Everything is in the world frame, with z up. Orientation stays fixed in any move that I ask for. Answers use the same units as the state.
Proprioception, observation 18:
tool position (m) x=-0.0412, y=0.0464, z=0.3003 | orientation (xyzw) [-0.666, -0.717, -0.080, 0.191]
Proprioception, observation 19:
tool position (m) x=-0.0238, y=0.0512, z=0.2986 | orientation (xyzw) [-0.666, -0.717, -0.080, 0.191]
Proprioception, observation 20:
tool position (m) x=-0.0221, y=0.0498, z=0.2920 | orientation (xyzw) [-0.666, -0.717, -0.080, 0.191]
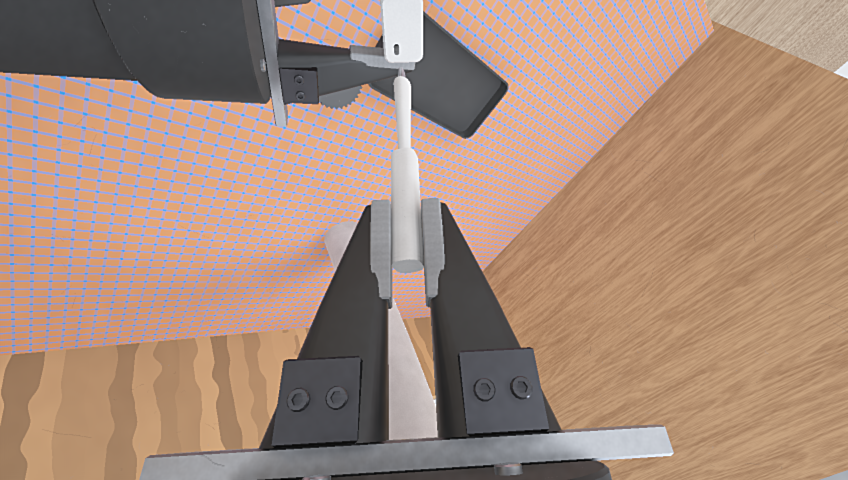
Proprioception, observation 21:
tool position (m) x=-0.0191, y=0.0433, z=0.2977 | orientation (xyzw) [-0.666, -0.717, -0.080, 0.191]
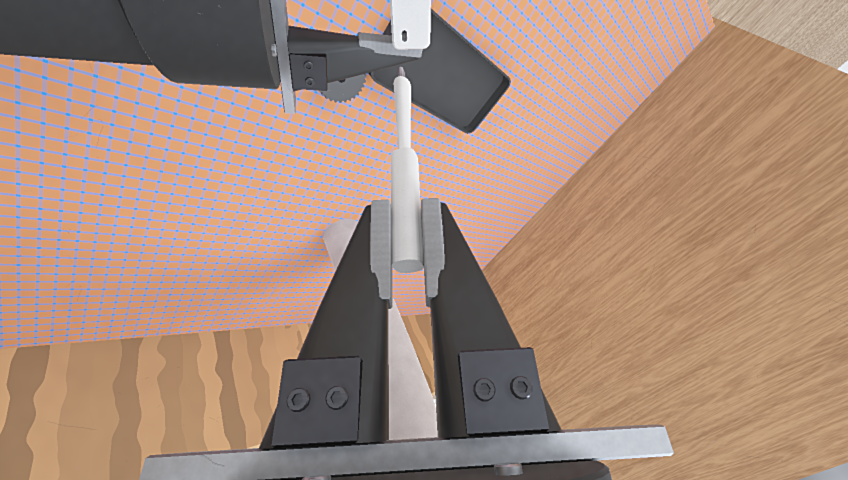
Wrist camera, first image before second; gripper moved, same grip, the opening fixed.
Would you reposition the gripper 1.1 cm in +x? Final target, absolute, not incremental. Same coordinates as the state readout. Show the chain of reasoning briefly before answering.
Now at x=-0.0191, y=0.0433, z=0.2977
Move by x=0.0110, y=0.0000, z=0.0000
x: -0.0191 + 0.0110 = -0.0081
y: 0.0433 + 0.0000 = 0.0433
z: 0.2977 + 0.0000 = 0.2977
So: x=-0.0081, y=0.0433, z=0.2977
